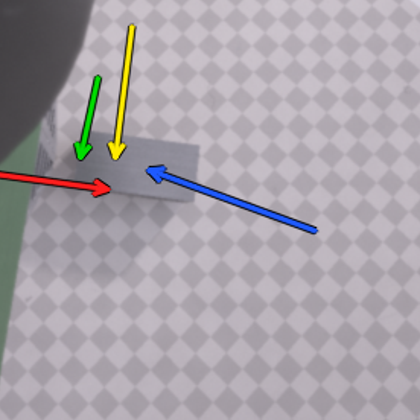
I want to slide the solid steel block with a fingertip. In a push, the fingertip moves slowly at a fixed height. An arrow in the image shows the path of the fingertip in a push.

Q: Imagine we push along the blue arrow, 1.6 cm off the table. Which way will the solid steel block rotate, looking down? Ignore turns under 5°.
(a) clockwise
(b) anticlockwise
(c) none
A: c

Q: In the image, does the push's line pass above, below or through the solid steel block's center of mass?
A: Through it

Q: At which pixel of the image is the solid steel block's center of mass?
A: (135, 167)

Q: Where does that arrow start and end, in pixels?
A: From (314, 230) to (149, 170)
